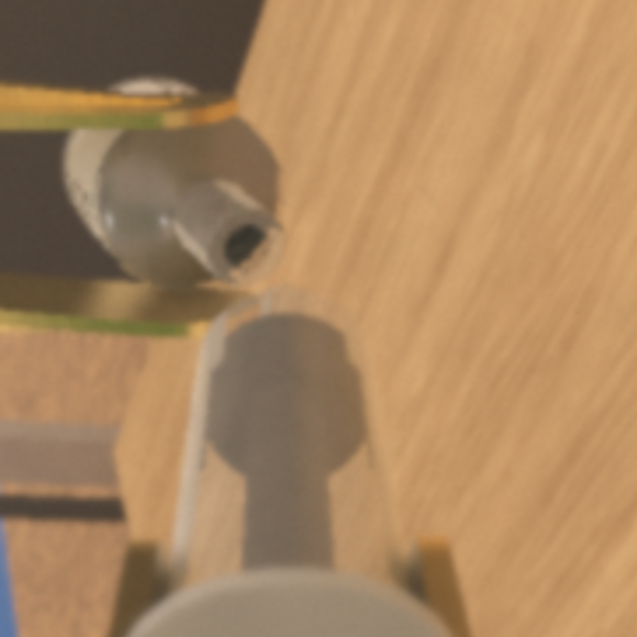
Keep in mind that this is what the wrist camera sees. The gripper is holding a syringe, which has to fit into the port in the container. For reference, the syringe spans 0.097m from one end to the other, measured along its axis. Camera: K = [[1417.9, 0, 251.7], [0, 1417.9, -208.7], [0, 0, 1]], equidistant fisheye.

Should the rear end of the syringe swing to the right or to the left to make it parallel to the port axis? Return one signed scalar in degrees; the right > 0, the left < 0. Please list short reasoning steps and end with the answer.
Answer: Tip at [284, 302]
50 mm back along its center line: [287, 539]
If it were straight, that would be at [500, 488]
The difference has a component of 200.7 px to the left
At about 12.66 px/mm, that's 200.7 / 12.66 = 15.9 mm
Its rear end leans asin(15.9 / 50) = 19° that way, so its tip points to the right
Answer: 19
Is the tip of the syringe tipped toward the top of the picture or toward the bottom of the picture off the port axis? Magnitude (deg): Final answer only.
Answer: 3° up
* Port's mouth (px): [247, 248]
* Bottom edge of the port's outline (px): [247, 271]
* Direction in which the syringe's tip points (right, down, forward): [0.02, -0.01, 1.00]
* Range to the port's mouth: 17.4 cm
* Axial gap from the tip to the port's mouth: 21.4 mm
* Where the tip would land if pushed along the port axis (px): [226, 251]
